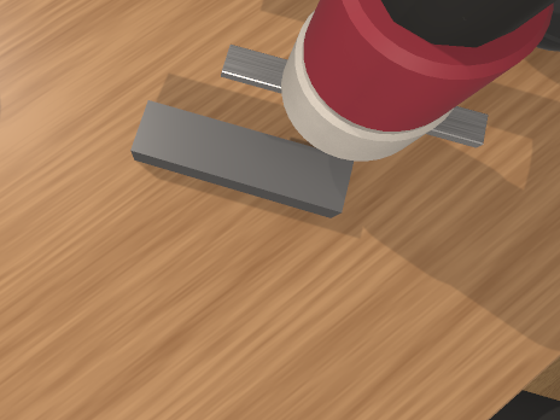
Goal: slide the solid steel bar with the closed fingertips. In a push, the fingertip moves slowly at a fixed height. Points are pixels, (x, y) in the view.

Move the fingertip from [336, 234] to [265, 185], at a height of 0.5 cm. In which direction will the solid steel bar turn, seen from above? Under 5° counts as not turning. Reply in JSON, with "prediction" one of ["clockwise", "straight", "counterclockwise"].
{"prediction": "counterclockwise"}
